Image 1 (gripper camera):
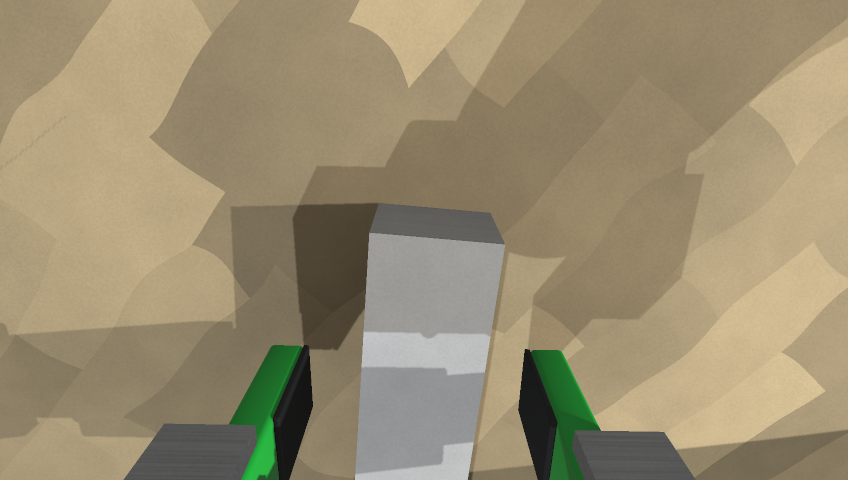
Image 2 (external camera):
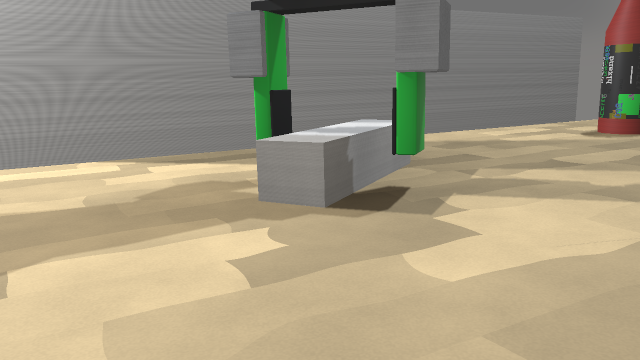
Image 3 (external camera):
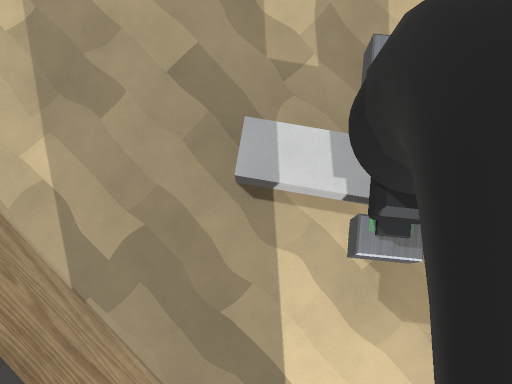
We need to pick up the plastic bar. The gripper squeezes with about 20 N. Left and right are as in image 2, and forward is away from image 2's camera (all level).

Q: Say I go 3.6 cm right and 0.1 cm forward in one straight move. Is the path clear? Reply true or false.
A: false
